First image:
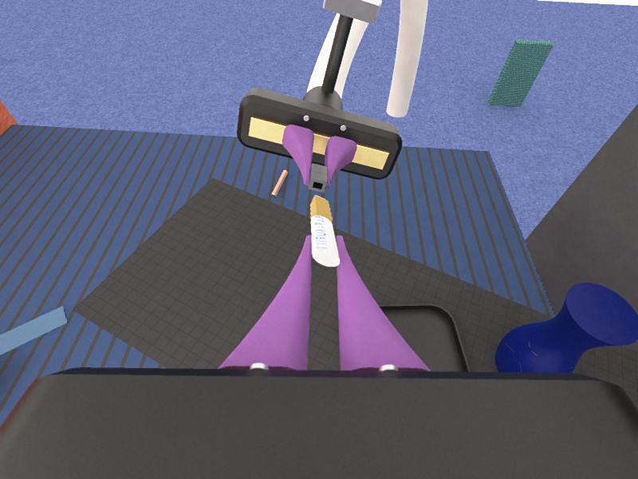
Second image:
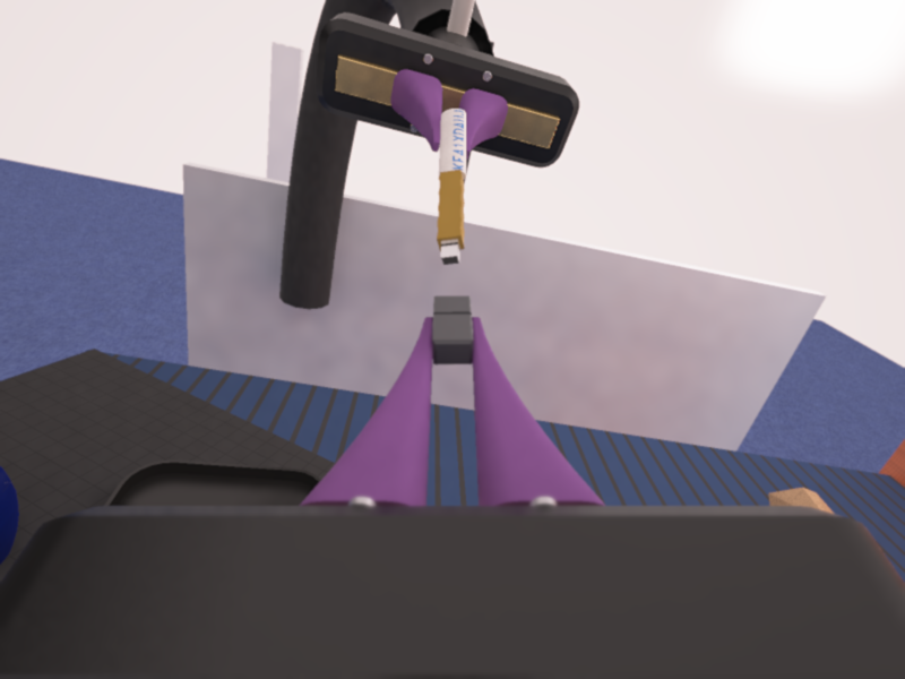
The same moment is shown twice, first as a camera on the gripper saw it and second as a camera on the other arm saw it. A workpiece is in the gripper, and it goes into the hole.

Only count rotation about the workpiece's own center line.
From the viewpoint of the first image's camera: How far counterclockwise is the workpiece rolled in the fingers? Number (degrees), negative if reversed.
-25

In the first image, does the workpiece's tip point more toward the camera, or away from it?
Away

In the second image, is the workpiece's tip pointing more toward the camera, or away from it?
Toward

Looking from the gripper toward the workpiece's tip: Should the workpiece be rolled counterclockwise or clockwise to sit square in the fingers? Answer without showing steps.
Counterclockwise
